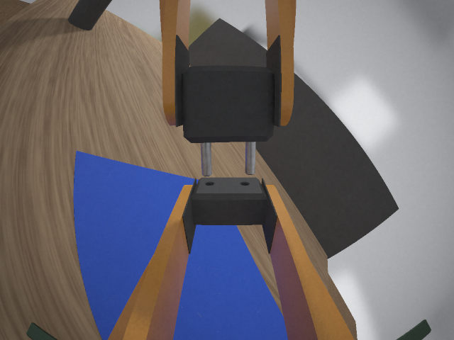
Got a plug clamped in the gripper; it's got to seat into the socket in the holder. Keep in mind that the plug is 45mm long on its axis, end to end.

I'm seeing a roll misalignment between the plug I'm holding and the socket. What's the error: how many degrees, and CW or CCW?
4° CCW

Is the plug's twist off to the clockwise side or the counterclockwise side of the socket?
counterclockwise

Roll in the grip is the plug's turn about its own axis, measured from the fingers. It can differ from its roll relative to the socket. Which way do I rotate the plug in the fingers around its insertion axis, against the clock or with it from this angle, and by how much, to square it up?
With the clock, 4°

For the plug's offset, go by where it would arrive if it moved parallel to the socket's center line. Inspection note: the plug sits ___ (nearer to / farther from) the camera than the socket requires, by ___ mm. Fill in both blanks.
Nearer to, 16.0 mm
